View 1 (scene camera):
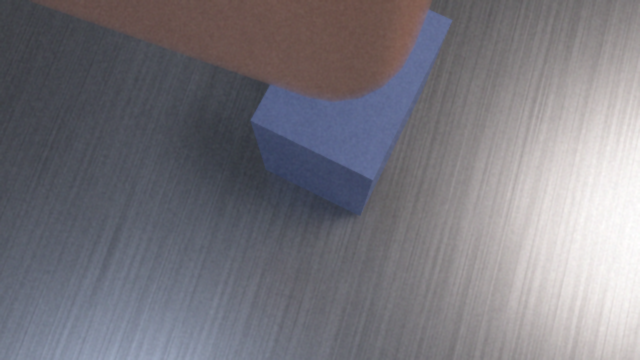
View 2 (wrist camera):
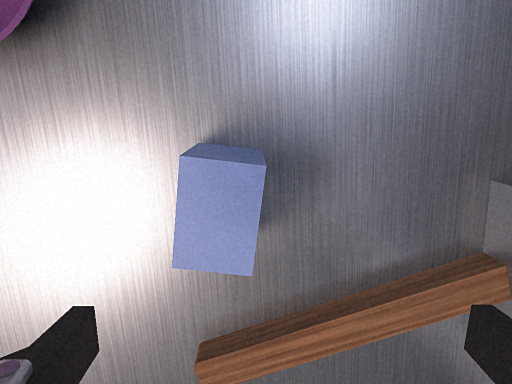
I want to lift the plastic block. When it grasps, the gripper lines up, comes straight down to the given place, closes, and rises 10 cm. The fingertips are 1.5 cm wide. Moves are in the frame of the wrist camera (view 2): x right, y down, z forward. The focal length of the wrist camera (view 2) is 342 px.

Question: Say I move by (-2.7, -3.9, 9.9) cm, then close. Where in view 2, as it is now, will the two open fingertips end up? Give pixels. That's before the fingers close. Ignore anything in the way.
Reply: (128, 193) and (316, 193)

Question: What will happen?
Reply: It's held firmly, and lifts cleanly.

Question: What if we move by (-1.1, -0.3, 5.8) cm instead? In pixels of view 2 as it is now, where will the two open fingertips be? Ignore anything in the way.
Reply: (132, 271) and (367, 271)

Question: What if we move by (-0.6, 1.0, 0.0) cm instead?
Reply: (77, 363) and (447, 361)

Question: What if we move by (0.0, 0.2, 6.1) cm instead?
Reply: (157, 281) and (388, 280)

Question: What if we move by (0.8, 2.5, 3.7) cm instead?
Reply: (159, 354) and (429, 352)

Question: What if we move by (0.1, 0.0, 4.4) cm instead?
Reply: (149, 286) and (406, 286)
